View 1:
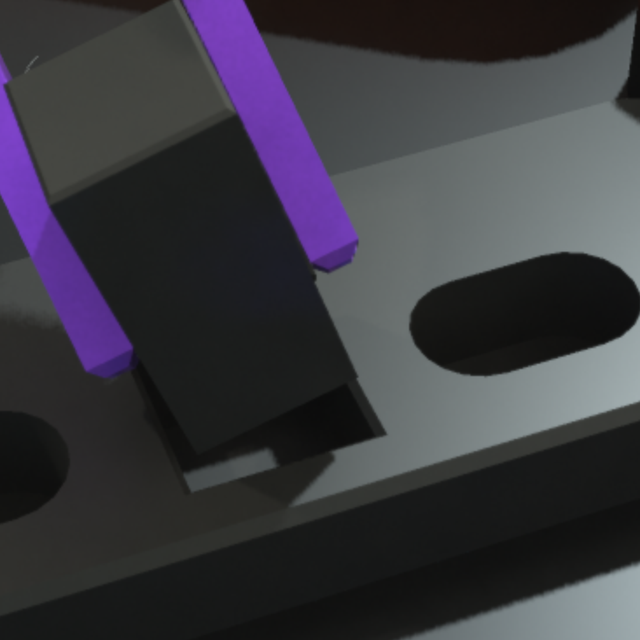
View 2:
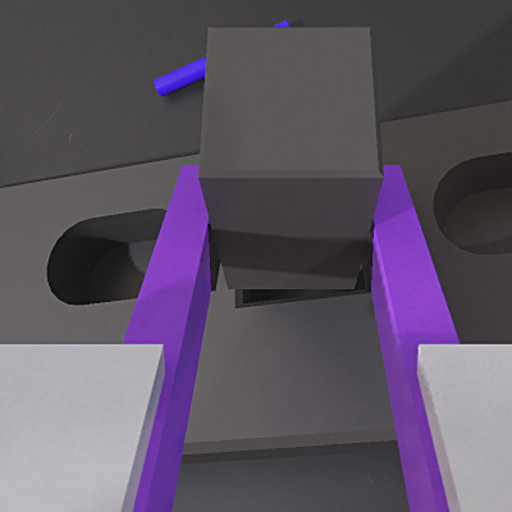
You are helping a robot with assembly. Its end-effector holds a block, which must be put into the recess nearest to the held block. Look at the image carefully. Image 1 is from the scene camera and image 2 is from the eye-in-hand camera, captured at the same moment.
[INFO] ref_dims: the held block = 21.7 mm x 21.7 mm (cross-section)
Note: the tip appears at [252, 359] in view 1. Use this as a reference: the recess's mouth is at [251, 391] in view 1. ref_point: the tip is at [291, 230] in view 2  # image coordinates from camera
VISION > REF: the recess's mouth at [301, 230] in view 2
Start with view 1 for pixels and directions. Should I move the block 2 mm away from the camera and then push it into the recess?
No. That move goes the wrong way. Tilt the block's back end 16 degrees right and 4 degrees away from the camera, pivoting on its tip. Move the block 2 mm towards the camera. Then guide it straight in.
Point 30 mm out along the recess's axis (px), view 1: [240, 212]
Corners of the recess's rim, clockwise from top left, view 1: [131, 353], [306, 304], [376, 431], [190, 486]
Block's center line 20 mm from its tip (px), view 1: [198, 257]
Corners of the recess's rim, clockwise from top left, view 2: [240, 180], [360, 161], [371, 286], [240, 302]
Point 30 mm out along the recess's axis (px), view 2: [246, 162]
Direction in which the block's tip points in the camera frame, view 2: [0.00, 0.48, 0.88]
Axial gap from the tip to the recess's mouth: 4 mm
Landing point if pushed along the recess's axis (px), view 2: [297, 238]
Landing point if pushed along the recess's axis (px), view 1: [253, 382]
